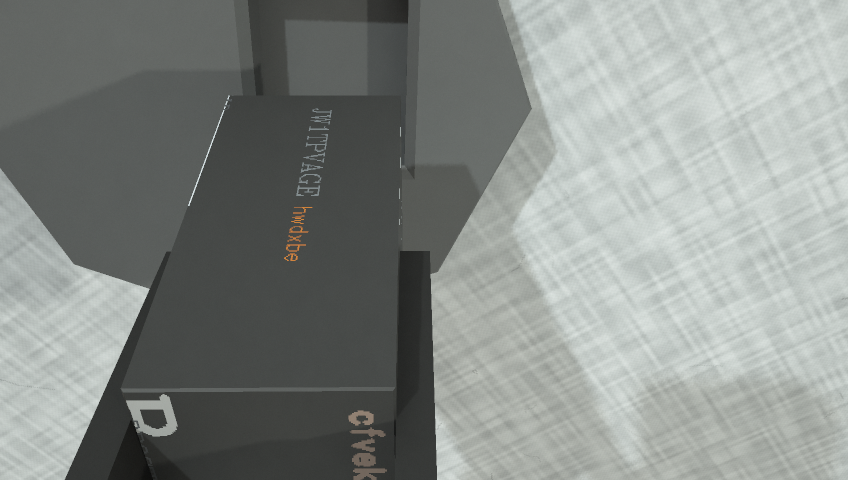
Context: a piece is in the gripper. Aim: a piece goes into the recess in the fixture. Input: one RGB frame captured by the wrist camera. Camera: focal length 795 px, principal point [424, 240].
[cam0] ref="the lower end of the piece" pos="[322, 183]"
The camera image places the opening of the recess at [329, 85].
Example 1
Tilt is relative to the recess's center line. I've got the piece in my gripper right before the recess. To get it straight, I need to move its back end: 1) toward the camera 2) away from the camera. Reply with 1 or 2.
1

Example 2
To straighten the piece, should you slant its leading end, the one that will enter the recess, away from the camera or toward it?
away

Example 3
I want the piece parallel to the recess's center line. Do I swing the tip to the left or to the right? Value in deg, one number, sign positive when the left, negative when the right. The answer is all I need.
-1

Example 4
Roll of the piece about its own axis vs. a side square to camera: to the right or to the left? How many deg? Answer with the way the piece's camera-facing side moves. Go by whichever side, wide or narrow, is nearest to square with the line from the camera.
left, 11 degrees

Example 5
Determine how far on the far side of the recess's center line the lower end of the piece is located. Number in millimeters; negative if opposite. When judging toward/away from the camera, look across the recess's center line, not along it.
6.8

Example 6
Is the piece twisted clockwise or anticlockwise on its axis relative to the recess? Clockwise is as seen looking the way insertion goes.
anticlockwise

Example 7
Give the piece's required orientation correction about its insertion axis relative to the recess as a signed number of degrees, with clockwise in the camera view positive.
2°

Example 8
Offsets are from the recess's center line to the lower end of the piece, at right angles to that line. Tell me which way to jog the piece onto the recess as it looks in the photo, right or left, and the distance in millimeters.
Left, 2.1 millimeters

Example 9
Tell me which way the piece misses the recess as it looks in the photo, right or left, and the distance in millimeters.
Right, 2.1 millimeters

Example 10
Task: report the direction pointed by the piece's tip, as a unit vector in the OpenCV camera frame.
[-0.01, -0.62, 0.78]

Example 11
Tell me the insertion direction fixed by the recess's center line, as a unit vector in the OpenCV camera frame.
[-0.01, -0.56, 0.83]

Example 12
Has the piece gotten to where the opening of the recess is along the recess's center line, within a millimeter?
no

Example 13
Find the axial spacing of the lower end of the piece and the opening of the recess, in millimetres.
23.5 mm

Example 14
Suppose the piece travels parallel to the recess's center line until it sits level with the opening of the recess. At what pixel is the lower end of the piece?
[334, 120]

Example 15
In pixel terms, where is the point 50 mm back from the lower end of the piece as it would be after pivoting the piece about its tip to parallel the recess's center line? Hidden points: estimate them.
[281, 412]
